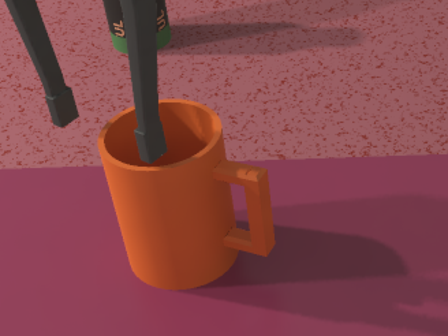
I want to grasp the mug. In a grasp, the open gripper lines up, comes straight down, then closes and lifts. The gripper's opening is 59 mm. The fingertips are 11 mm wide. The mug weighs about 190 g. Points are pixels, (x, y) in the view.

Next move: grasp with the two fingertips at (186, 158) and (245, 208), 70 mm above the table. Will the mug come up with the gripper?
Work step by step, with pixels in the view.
Way in: clear.
The fingers overlap it by 19 mm from their tips.
Width at the pads: 16 mm
Once gripped, the pads press on it about 10° from head-on.
Weight: about 190 g
Center of mass: (183, 205), 27 mm horizontally from the middle of where it's gripped
The pads can hold that.
Answer: Yes
